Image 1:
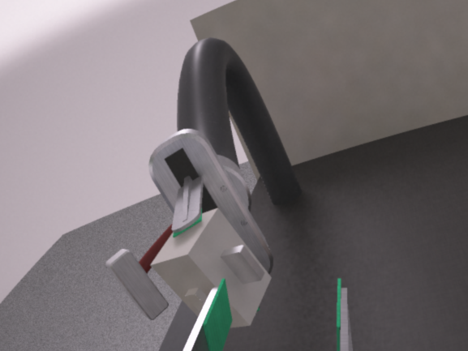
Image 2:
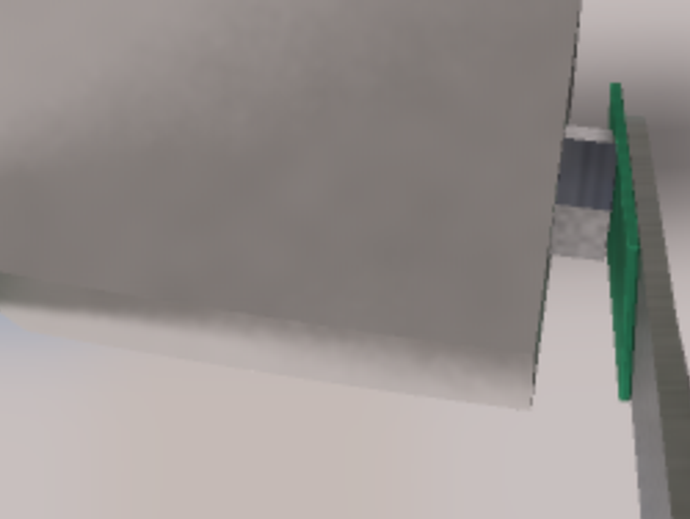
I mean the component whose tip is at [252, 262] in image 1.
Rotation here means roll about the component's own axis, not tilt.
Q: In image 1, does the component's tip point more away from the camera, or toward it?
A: Toward
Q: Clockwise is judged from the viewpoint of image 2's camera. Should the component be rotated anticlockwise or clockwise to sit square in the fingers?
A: Anticlockwise
